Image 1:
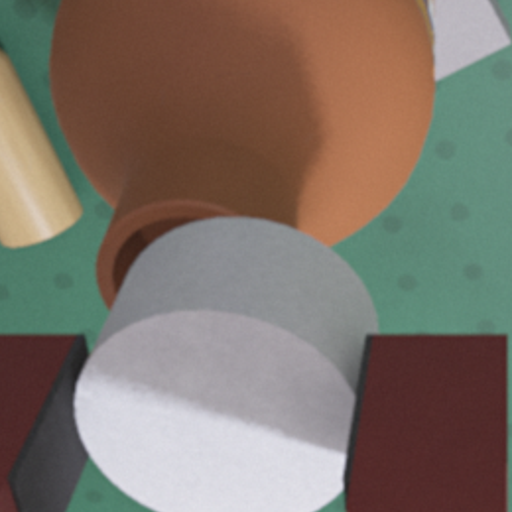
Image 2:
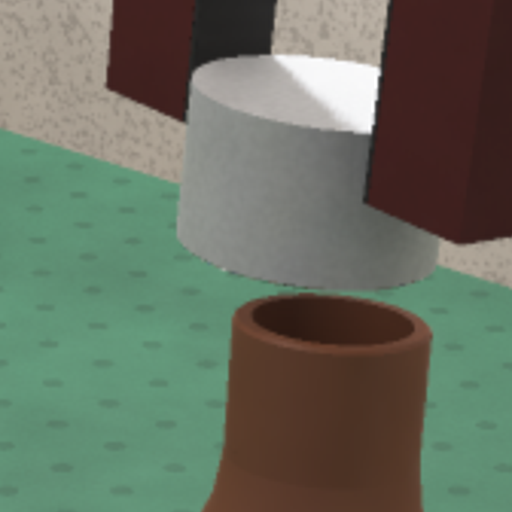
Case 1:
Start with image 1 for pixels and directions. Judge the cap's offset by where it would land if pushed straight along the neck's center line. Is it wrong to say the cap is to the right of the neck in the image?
No
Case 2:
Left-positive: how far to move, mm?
6.7 mm
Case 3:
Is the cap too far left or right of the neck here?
right
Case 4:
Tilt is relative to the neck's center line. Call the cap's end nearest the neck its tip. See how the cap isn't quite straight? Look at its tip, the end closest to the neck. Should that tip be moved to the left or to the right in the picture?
Left
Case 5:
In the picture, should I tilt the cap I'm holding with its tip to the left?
Yes
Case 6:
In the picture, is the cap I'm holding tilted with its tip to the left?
No
